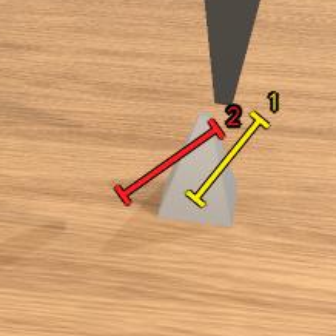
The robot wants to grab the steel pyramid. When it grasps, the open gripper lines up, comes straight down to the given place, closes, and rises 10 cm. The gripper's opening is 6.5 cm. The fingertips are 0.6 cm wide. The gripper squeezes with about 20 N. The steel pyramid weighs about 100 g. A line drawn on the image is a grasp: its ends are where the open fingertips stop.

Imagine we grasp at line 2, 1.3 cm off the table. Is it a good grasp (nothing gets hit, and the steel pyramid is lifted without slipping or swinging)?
No.
